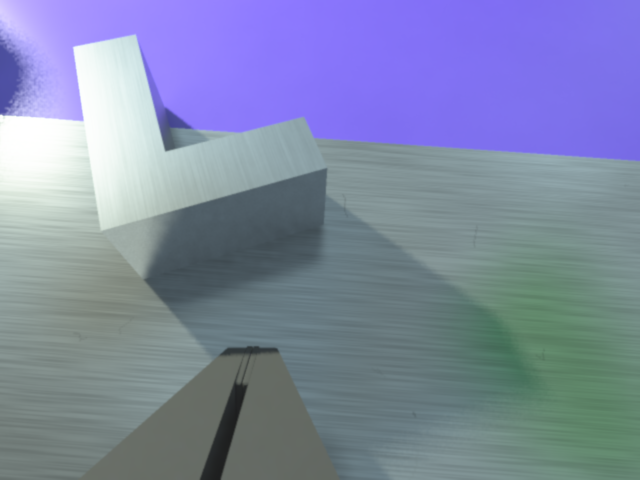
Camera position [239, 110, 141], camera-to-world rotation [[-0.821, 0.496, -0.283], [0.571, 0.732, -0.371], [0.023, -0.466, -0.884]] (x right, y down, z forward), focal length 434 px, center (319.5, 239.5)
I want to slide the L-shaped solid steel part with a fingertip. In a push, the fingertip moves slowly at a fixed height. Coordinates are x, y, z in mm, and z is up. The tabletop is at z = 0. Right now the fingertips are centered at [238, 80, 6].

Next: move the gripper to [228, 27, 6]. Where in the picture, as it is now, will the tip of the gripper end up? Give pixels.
[201, 228]

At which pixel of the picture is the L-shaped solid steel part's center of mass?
[179, 167]

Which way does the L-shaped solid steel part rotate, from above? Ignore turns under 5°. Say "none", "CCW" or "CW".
none

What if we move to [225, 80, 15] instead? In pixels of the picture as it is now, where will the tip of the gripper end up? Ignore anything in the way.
[288, 340]

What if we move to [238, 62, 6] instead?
[225, 325]

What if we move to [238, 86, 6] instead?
[264, 389]

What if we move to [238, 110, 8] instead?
[310, 466]

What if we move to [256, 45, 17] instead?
[134, 303]

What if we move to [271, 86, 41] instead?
[109, 457]
